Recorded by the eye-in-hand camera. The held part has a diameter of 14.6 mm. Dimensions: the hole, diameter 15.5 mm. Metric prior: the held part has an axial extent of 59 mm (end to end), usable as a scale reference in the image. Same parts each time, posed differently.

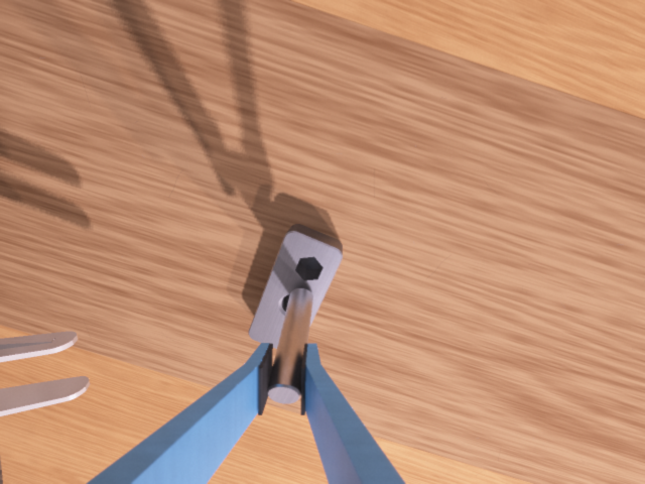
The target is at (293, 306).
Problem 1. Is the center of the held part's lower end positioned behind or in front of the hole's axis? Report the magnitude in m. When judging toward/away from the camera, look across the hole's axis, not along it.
0.010 m in front
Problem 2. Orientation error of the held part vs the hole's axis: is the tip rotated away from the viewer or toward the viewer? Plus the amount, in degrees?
12 degrees toward
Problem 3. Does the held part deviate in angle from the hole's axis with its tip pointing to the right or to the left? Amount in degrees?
5 degrees left
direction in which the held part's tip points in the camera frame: [0.06, -0.52, 0.85]

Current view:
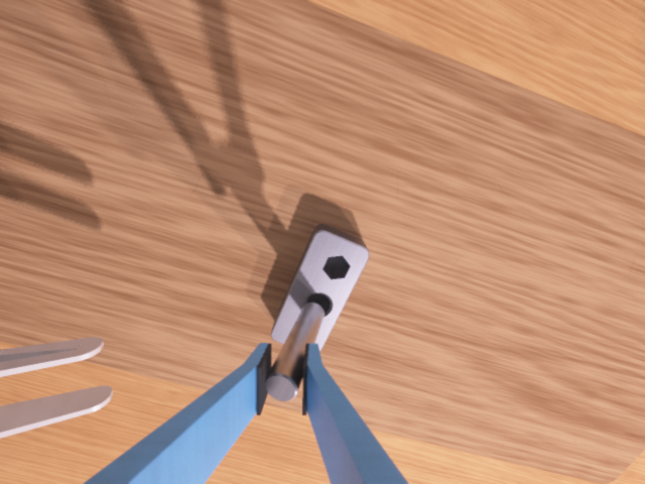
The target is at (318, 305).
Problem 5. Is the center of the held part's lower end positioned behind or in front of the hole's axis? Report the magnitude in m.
0.003 m behind
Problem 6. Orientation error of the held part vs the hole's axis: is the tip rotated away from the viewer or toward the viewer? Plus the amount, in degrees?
0 degrees
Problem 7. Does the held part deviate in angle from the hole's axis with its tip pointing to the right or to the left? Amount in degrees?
12 degrees right
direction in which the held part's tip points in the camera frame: [0.20, -0.28, 0.94]

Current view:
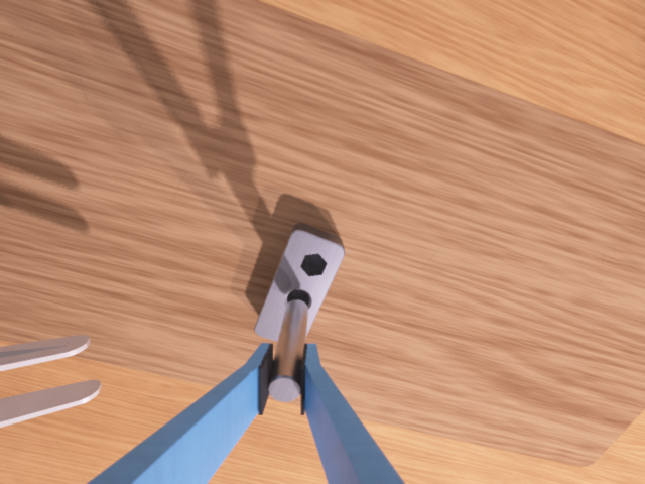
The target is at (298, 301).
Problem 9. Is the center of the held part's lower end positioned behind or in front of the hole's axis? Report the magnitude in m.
0.000 m
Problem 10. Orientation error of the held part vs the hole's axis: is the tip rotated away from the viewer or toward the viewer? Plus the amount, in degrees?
0 degrees
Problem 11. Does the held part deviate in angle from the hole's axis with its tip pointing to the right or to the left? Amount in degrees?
0 degrees
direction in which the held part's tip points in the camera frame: [-0.01, -0.32, 0.95]

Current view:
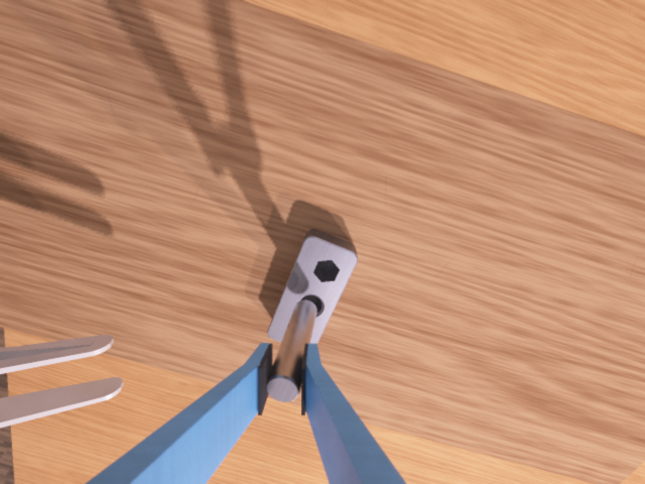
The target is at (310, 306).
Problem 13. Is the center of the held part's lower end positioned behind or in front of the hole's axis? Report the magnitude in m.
0.004 m in front
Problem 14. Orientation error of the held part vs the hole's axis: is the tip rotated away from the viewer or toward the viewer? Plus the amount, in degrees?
1 degree toward
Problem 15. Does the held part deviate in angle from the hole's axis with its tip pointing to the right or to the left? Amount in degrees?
3 degrees right
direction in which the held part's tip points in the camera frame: [0.10, -0.32, 0.94]

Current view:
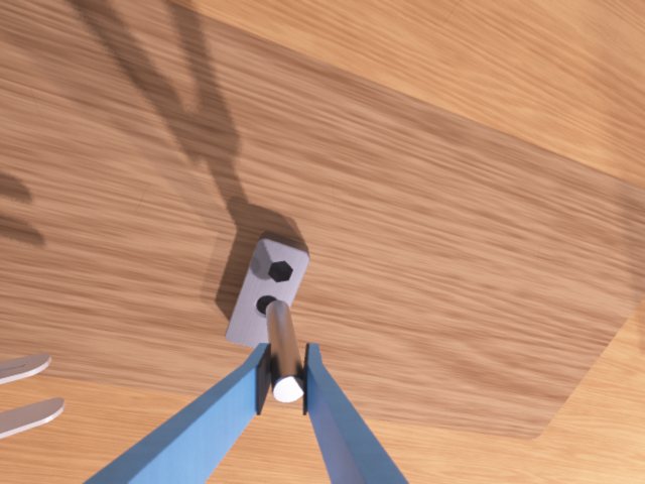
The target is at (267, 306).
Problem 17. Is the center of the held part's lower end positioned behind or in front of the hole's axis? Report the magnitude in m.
0.010 m in front
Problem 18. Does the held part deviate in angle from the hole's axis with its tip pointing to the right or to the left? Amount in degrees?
8 degrees left
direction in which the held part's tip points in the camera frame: [-0.24, -0.32, 0.92]
